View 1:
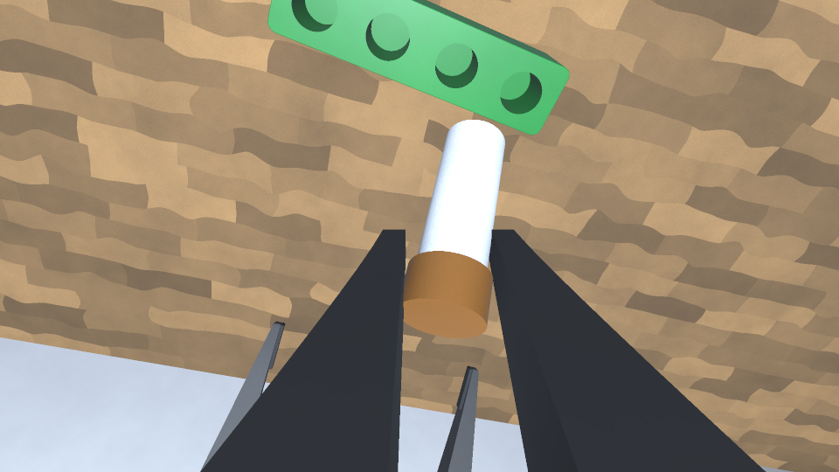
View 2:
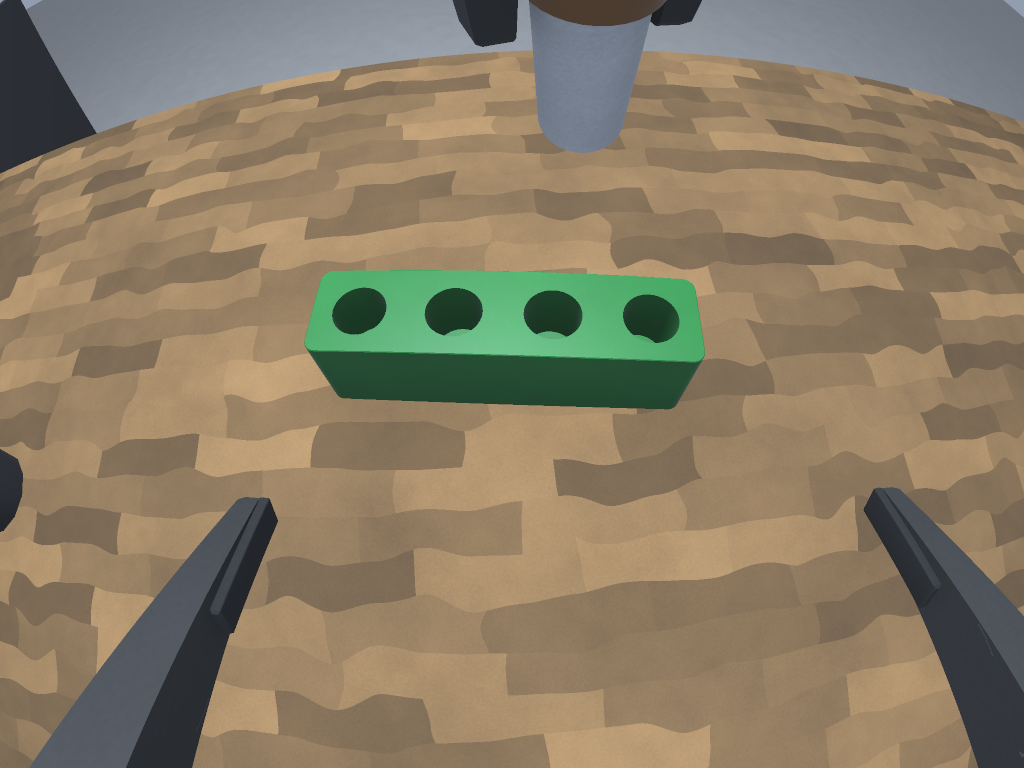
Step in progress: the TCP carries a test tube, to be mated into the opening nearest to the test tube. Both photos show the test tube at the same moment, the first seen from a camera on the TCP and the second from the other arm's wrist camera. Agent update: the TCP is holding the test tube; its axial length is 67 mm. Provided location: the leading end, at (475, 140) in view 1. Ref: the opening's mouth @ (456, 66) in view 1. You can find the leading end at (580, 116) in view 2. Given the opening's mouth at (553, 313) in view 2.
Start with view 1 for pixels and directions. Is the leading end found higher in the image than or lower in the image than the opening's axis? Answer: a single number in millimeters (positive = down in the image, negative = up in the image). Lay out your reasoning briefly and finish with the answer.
Leading end at (475, 140), opening at (456, 66)
Gap along the axis ≈ 91.9 mm
Pushed straight in, it lands at (456, 79)
Its miss has a component of 12.9 px down in the image
Scale that way ≈ 2.04 px/mm
Offset = 12.9 / 2.04 = 6.3 mm
So: 6.3

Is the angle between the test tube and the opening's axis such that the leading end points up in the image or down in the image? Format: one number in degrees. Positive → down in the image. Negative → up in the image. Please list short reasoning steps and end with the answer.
Leading end at (475, 140)
50 mm back along its center line: (451, 265)
If it were straight, that would be at (497, 209)
The difference has a component of 67.5 px down in the image
At about 3.23 px/mm, that's 67.5 / 3.23 = 20.9 mm
Its rear end leans asin(20.9 / 50) = 25° that way, so its leading end points up in the image
So: -25

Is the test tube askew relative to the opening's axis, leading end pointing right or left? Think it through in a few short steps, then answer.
Leading end at (475, 140)
50 mm back along its center line: (451, 265)
If it were straight, that would be at (497, 209)
The difference has a component of 38.7 px left
At about 3.8 px/mm, that's 38.7 / 3.8 = 10.2 mm
Its rear end leans asin(10.2 / 50) = 12° that way, so its leading end points right
So: Right
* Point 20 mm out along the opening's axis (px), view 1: (459, 74)
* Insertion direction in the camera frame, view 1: [0.00, -0.52, 0.85]
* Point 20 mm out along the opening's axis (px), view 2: (555, 281)
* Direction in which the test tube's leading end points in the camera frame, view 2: [0.07, -0.02, 1.00]
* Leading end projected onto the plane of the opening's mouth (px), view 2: (560, 327)

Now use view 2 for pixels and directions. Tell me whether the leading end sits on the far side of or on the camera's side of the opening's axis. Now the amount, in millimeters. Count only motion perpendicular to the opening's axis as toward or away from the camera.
Camera's side, 5.6 mm

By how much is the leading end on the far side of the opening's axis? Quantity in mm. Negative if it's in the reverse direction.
-5.6

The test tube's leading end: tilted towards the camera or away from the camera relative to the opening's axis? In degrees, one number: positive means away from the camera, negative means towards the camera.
28

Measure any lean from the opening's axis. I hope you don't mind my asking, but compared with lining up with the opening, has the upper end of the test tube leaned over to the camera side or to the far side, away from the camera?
Camera side
